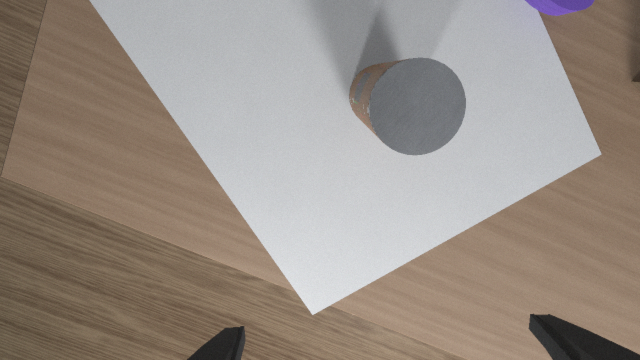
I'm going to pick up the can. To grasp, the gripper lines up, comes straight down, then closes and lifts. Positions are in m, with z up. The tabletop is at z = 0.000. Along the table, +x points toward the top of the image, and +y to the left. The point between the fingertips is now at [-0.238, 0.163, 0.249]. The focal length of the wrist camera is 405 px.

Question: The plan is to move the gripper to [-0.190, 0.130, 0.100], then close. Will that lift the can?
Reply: Yes

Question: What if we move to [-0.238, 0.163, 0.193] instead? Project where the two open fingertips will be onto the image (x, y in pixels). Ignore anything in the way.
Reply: [265, 255] and [464, 247]

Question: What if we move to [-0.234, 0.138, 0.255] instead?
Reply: [327, 332] and [625, 320]

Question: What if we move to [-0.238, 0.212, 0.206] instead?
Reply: [142, 269] and [357, 261]

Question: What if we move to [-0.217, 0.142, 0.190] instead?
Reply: [314, 208] and [515, 200]

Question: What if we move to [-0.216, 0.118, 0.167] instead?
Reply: [362, 190] and [540, 182]

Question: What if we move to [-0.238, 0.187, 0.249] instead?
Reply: [169, 333] and [454, 321]

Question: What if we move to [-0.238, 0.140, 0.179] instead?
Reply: [318, 242] and [503, 235]
